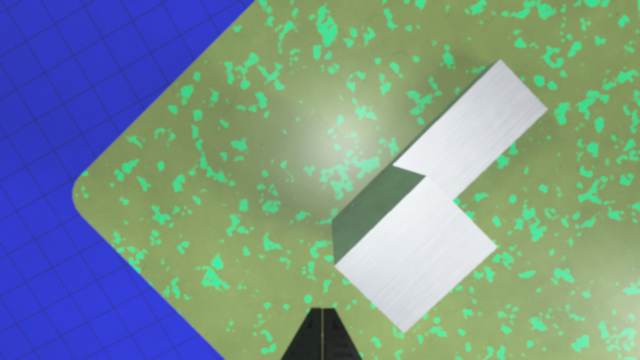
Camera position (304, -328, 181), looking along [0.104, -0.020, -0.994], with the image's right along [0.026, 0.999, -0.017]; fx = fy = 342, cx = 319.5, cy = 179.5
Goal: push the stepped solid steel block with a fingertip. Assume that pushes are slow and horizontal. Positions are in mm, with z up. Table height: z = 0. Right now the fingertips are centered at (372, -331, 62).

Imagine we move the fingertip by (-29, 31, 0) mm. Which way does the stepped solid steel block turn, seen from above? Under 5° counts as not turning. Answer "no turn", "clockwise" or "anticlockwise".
no turn

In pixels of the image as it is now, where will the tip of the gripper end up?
(406, 251)
